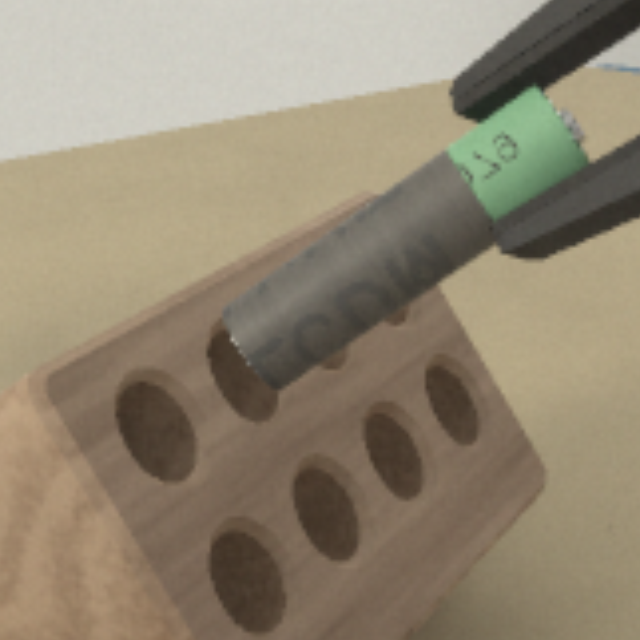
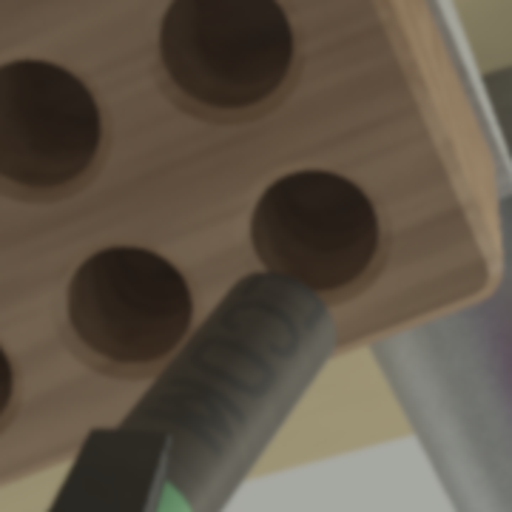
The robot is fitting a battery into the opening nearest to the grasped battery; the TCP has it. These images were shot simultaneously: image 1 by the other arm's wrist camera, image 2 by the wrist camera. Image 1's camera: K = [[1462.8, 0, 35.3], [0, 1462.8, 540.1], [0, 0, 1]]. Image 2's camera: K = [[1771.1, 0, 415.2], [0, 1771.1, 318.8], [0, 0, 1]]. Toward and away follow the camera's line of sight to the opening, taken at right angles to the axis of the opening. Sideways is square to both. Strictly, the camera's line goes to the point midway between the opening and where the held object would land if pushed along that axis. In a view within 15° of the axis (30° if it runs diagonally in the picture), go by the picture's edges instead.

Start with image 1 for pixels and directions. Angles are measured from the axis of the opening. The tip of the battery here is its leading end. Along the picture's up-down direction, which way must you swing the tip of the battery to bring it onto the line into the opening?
Upward
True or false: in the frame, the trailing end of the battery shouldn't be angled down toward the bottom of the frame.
False
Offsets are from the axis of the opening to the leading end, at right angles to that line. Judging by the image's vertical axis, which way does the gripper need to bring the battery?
Down
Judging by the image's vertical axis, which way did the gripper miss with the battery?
Up
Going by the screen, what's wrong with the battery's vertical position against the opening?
It's high
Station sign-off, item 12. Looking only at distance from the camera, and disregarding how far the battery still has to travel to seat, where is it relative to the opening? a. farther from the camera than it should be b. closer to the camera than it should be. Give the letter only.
a
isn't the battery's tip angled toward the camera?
yes
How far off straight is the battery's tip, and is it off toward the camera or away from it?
23°, toward the camera
